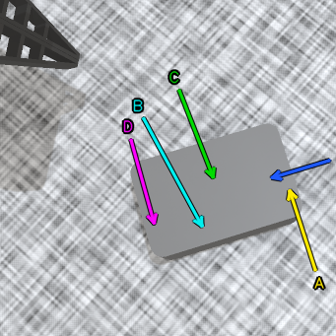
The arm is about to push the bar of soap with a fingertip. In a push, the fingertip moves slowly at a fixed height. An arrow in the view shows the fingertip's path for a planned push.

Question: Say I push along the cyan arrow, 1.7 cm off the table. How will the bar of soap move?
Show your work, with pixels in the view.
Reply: The push goes from (143, 118) to (201, 225).
In the view, it goes mostly down.
The center of mass is at (217, 193).
The push's line passes left of the center of mass.
Pushing down, left of the center of mass, turns it counterclockwise.
Answer: It slides, and turns counterclockwise by about 40° (seen from above).
